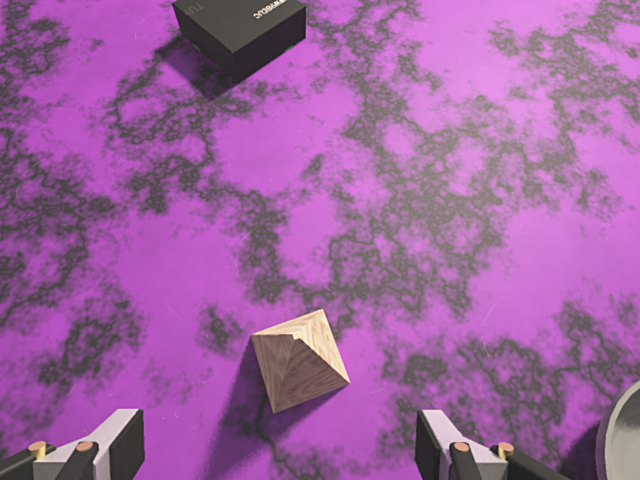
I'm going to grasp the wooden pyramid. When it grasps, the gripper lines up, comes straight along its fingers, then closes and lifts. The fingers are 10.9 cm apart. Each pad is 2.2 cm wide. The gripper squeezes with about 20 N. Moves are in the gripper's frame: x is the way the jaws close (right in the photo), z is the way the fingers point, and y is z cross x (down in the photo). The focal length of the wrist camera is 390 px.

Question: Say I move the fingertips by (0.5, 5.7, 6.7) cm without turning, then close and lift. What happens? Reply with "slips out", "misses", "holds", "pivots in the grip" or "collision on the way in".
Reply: misses
